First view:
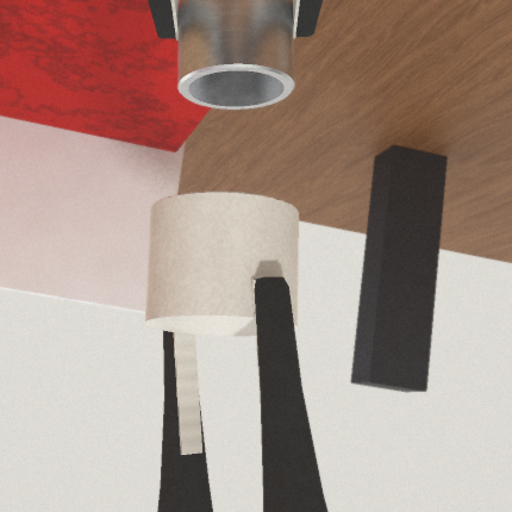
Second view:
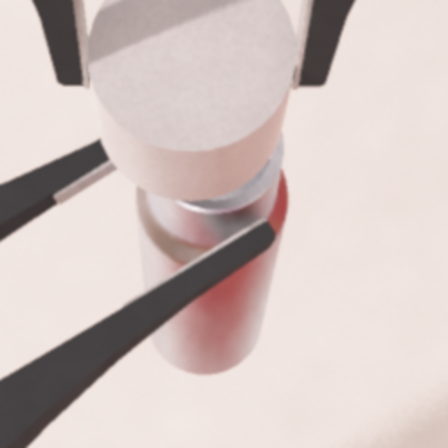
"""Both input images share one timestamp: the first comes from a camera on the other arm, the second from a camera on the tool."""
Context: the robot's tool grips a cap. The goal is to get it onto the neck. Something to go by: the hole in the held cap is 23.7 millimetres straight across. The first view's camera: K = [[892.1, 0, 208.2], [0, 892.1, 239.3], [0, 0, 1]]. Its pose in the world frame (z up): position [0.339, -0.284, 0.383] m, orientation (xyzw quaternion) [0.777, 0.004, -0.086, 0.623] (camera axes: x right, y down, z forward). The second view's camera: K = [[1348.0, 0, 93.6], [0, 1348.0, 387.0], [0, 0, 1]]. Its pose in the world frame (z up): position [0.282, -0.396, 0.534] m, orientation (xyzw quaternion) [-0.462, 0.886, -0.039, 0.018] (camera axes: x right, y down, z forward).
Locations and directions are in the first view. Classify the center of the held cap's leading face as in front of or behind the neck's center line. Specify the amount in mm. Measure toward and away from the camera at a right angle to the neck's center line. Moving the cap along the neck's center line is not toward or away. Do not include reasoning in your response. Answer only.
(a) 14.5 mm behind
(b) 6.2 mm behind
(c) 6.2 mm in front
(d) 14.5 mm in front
c
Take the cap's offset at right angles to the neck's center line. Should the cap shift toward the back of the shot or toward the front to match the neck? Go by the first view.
Toward the back
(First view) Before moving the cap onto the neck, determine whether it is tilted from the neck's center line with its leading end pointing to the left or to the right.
Right
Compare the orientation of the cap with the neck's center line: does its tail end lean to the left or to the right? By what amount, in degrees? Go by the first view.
2 degrees left
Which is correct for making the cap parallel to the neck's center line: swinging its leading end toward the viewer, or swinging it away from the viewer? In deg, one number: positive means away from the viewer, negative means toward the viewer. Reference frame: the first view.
-1
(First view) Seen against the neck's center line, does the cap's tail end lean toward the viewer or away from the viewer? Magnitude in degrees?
1 degree toward
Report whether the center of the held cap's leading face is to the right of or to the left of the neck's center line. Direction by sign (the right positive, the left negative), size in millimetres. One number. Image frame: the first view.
-2.3
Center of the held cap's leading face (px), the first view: (224, 211)
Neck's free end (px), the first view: (236, 89)
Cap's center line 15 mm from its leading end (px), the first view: (222, 293)
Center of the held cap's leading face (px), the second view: (190, 111)
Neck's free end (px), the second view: (214, 146)
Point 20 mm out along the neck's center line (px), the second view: (217, 95)
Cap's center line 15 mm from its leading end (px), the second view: (190, 70)
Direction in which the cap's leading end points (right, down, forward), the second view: [0.06, 0.17, 0.98]
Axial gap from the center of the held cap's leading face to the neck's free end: 25.9 mm
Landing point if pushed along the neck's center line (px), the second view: (189, 176)
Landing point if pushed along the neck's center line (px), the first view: (223, 77)
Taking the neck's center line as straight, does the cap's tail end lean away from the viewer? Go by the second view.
No
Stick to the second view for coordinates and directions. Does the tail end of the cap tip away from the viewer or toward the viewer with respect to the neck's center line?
Toward
